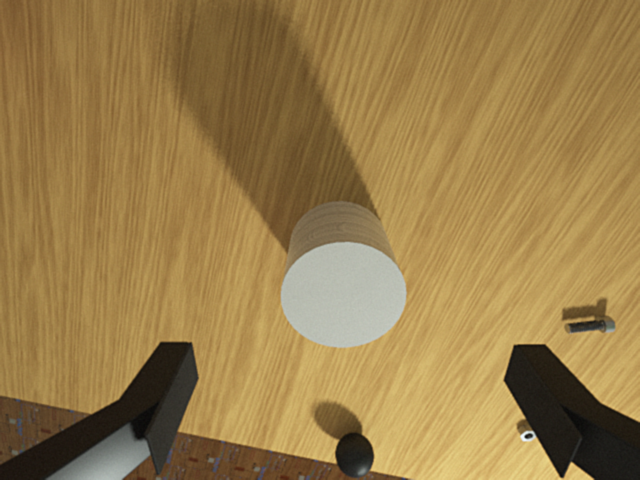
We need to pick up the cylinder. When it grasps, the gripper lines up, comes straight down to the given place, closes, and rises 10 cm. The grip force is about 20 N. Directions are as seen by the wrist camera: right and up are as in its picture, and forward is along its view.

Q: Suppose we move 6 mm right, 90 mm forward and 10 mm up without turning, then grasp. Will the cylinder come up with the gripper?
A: Yes
